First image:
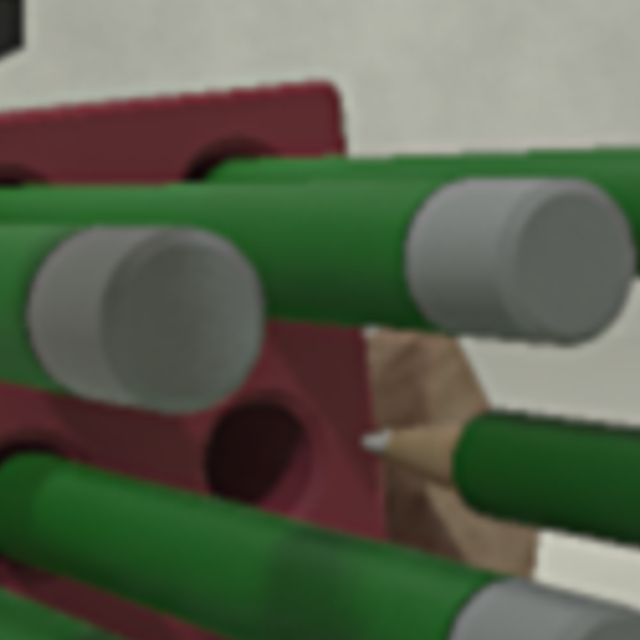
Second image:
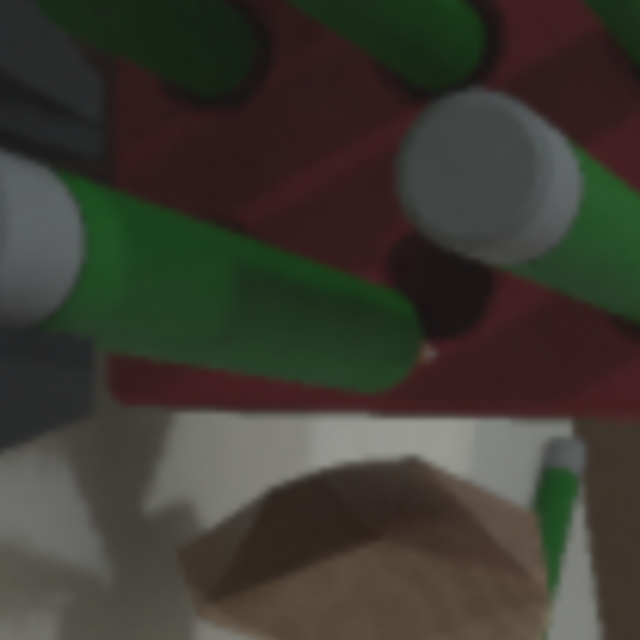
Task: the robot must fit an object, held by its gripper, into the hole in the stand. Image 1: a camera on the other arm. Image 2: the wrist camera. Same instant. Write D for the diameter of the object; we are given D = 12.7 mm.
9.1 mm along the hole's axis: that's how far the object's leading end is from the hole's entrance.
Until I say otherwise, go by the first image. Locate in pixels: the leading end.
(367, 442)
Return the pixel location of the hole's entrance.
(264, 463)
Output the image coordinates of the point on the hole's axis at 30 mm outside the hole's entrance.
(385, 489)
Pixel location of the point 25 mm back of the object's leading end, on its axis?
(473, 460)
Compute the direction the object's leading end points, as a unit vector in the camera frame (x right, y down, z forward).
[-0.43, 0.06, 0.90]
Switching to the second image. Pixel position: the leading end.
(427, 354)
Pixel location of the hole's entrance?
(432, 282)
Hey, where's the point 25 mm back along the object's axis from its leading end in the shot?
(379, 341)
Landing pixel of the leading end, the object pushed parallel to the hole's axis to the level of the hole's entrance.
(444, 356)
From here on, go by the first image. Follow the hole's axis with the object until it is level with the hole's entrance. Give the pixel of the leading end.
(332, 435)
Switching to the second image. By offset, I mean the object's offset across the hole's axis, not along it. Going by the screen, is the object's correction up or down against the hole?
The correction is up on the screen.
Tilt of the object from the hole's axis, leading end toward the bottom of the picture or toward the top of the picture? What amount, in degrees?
down, 1°
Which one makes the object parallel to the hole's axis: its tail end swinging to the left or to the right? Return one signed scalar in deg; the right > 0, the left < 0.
-1
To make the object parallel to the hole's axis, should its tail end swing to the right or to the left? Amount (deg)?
left, 1°
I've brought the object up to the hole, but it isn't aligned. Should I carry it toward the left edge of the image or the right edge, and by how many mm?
The left edge, 2 mm
